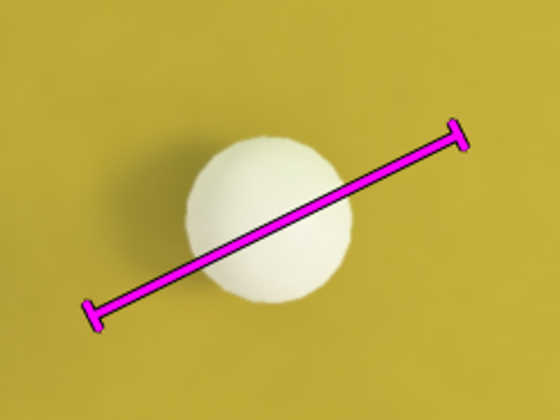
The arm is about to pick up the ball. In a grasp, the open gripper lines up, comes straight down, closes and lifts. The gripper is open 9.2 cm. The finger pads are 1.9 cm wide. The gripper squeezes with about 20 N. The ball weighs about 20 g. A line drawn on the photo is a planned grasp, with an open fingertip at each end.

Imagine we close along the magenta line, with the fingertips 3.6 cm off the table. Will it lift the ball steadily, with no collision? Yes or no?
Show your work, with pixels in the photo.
Open fingertips: (92, 316) and (458, 135)
Way in: clear.
The fingers overlap it by 0.4 cm from their tips.
They meet a corner or a slope.
That's too steep for friction to hold.
Answer: No
